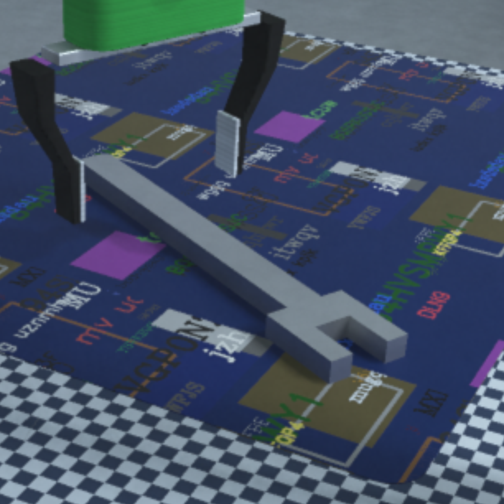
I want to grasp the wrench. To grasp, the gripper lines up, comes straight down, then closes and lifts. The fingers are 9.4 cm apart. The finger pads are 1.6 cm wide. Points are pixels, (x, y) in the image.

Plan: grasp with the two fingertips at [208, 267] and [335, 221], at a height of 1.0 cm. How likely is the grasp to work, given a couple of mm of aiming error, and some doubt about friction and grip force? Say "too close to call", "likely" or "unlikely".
too close to call
